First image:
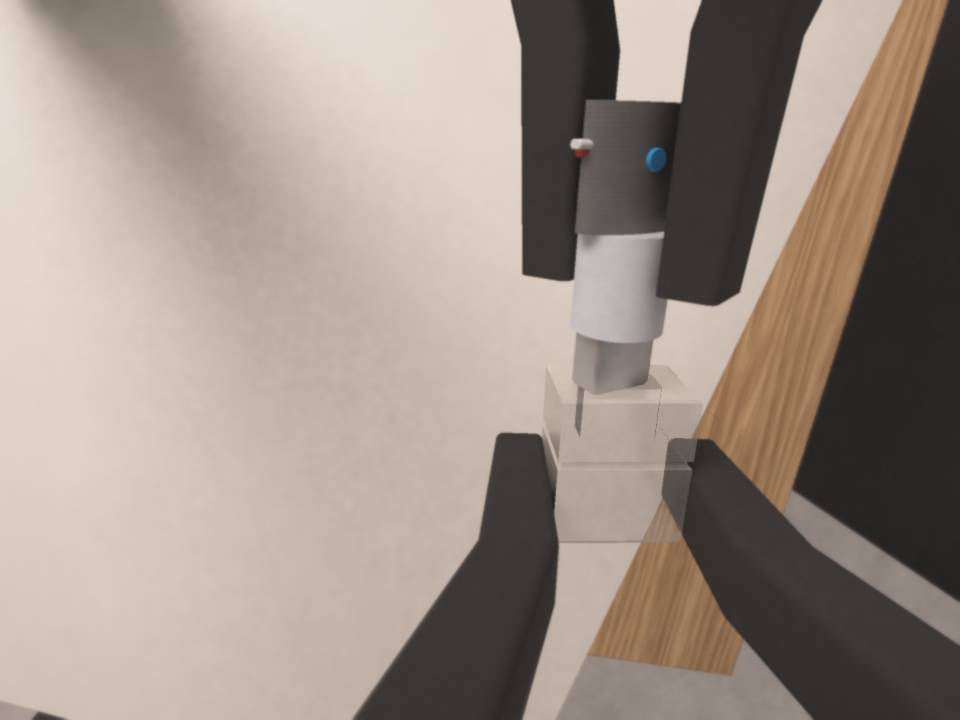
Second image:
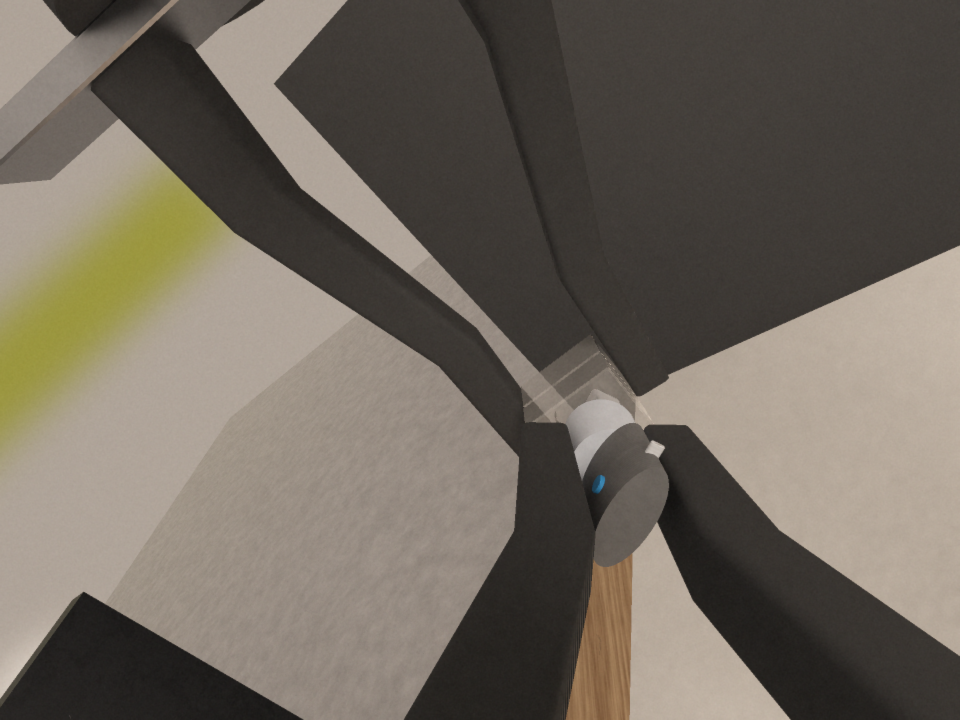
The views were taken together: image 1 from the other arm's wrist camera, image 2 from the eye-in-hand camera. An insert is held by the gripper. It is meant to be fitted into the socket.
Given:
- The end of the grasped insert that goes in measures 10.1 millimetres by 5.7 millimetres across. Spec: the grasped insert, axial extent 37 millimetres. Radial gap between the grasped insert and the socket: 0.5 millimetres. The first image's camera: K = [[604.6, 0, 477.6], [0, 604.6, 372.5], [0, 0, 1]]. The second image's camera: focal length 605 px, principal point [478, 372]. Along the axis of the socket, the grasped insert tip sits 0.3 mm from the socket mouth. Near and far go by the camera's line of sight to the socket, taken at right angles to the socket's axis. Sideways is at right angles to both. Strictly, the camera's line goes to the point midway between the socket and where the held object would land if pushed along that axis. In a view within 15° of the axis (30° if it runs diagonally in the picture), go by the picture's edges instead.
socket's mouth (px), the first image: [619, 380]
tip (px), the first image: [609, 382]
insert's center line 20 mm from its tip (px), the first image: [625, 243]
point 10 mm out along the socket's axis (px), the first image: [626, 314]
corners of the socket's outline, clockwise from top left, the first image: [577, 372], [649, 372], [664, 389], [586, 389]
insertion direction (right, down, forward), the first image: [-0.02, 0.94, 0.35]
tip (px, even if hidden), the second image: [593, 416]
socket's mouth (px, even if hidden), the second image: [589, 426]
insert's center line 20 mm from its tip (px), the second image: [609, 461]
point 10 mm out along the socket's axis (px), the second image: [598, 450]
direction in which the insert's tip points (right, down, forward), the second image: [0.06, -0.29, 0.95]
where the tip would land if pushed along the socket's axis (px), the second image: [593, 415]
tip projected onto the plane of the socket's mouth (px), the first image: [609, 384]

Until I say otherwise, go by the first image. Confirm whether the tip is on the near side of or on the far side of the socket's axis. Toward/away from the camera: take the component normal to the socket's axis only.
near side

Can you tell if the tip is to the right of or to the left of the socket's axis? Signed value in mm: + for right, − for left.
-1.4

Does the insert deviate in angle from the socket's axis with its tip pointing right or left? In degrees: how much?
1 degree left

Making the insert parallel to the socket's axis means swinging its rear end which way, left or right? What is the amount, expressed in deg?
1 degree left

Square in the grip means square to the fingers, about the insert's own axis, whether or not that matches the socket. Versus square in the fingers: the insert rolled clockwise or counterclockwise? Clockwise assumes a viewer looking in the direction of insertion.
clockwise

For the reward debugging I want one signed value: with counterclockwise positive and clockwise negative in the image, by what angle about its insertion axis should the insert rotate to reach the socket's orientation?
-25°

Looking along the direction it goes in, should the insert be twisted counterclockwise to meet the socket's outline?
No.

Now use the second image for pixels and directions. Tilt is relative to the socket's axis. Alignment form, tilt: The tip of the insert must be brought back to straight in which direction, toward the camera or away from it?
The tip must be brought back 3° toward the camera.

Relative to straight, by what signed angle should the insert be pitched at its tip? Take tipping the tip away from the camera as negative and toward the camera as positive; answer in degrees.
+3°
